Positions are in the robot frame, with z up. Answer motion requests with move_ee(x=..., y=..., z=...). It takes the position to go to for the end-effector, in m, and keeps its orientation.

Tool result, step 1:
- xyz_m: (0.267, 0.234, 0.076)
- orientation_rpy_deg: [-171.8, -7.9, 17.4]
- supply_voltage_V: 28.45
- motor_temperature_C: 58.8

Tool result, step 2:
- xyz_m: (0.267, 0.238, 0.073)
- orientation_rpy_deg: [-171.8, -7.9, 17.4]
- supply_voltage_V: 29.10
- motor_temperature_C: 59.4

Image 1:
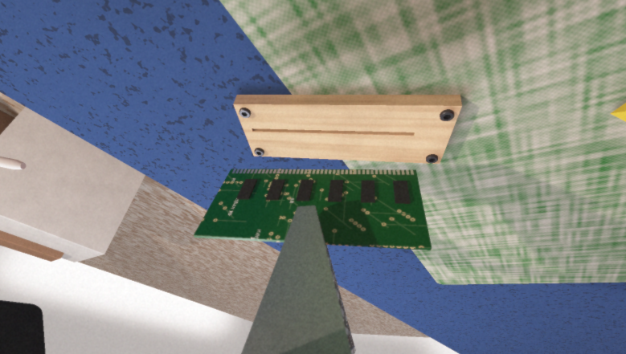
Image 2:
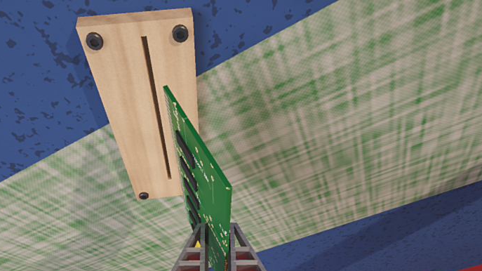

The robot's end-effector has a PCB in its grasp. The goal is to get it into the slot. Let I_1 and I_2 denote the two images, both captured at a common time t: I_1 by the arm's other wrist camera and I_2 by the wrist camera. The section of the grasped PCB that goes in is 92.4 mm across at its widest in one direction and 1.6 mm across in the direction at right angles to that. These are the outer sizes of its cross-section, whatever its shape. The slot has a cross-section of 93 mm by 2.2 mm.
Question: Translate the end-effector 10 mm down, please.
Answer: move_ee(x=0.267, y=0.238, z=0.063)
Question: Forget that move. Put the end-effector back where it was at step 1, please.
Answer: move_ee(x=0.267, y=0.234, z=0.076)
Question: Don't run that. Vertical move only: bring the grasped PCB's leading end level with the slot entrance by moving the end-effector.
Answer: move_ee(x=0.267, y=0.238, z=0.040)
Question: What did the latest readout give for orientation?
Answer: [-171.8, -7.9, 17.4]
